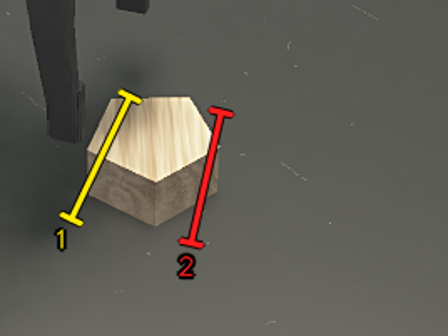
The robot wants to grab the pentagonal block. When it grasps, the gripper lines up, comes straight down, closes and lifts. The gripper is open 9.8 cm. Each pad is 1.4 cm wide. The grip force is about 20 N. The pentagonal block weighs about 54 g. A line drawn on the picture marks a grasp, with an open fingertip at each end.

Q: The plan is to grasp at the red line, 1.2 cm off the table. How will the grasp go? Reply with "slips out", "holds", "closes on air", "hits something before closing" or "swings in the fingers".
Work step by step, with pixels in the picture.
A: Open fingertips: (191, 243) and (221, 112)
Way in: clear.
The fingers overlap it by 1.9 cm from their tips.
They meet a corner or a slope.
That's too steep for friction to hold.
Answer: slips out
